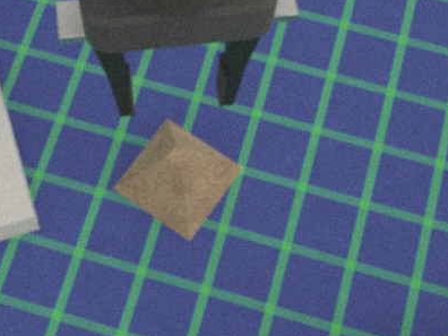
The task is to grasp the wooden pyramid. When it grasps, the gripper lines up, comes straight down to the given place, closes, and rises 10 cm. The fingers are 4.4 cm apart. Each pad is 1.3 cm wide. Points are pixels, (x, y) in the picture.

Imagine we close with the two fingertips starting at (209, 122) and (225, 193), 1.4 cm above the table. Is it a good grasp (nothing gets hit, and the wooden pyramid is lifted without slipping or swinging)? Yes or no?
No
